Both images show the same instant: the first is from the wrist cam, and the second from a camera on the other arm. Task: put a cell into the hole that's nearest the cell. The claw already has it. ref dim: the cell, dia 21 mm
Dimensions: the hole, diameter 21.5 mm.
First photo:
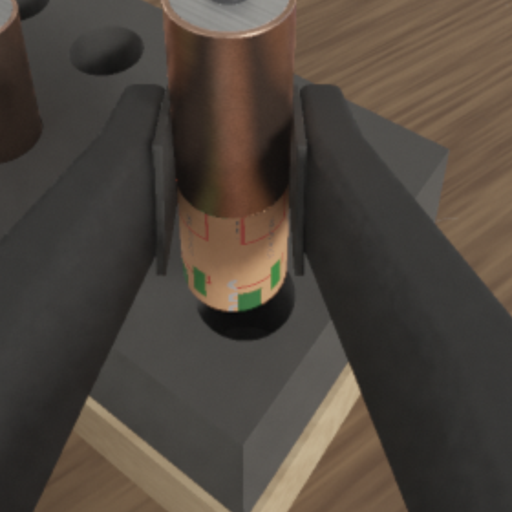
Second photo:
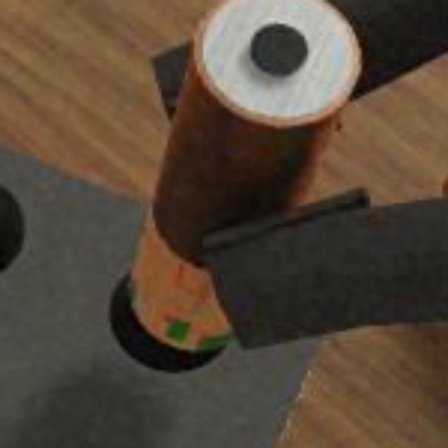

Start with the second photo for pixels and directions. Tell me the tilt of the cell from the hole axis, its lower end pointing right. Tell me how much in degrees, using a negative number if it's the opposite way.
0

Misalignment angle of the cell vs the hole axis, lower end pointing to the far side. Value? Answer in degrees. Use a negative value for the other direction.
0

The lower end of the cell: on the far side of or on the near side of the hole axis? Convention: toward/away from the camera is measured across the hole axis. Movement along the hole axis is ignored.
Near side

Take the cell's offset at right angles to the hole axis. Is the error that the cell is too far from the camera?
No
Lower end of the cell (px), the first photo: (234, 264)
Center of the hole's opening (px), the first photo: (245, 293)
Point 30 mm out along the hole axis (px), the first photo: (244, 202)
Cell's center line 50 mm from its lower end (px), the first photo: (231, 85)
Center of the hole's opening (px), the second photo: (171, 315)
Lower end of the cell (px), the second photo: (193, 293)
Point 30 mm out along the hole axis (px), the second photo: (198, 233)
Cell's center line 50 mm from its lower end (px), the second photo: (248, 134)
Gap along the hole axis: 12.5 mm
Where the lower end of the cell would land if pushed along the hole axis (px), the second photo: (182, 324)
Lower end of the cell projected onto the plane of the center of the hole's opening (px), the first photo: (235, 299)
